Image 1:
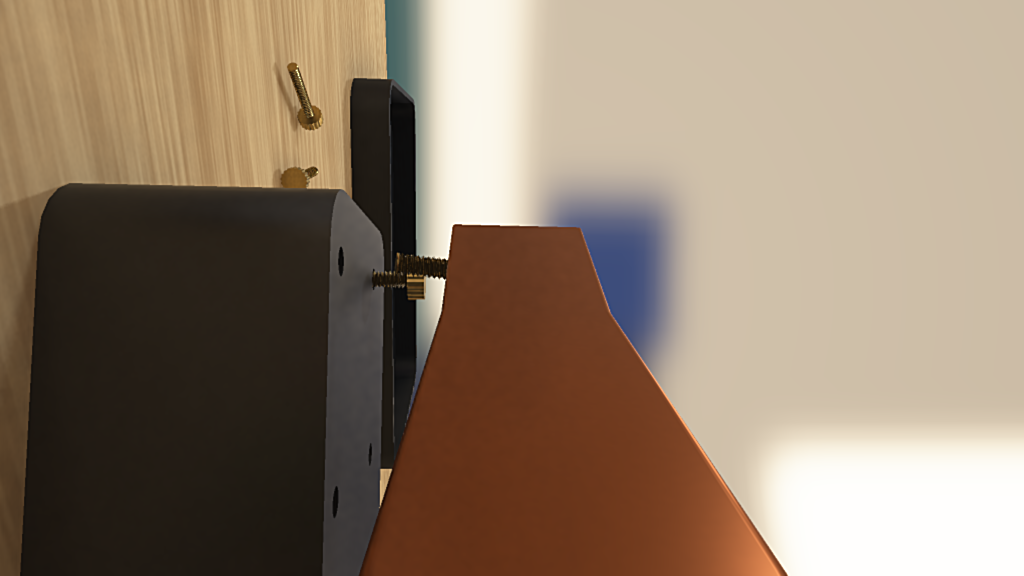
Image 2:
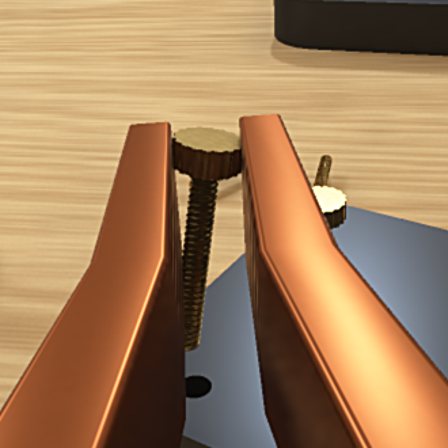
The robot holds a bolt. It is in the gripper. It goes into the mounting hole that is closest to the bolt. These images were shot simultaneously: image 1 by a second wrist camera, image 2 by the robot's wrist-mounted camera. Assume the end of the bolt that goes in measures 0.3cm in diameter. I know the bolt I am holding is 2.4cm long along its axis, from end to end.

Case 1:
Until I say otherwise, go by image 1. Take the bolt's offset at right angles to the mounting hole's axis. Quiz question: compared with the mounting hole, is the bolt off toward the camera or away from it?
Toward it
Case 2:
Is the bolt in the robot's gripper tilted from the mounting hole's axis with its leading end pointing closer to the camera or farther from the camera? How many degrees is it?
closer, 10°
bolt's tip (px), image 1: [395, 263]
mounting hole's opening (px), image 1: [341, 261]
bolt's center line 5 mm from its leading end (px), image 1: [433, 267]
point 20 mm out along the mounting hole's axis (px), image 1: [492, 263]
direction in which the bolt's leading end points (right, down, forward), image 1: [-0.96, -0.10, -0.25]
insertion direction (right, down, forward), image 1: [-1.00, -0.01, -0.08]
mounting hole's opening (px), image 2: [194, 386]
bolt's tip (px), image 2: [185, 344]
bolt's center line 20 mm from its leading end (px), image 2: [205, 174]
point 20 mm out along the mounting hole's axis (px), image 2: [182, 238]
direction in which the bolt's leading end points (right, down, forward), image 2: [-0.11, 0.91, 0.40]
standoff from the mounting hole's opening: 7.3 mm
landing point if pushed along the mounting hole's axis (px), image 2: [190, 394]
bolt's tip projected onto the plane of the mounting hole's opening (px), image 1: [339, 262]
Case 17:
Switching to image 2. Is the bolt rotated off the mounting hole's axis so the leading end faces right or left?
left
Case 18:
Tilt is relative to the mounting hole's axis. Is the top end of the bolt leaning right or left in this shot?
Right.
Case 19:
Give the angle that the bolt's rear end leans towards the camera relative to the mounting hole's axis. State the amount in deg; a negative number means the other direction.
-5
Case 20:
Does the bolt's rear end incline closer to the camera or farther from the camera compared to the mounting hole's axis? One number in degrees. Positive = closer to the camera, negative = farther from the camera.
-5
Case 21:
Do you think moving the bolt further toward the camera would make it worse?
Yes
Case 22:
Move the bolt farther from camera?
Yes
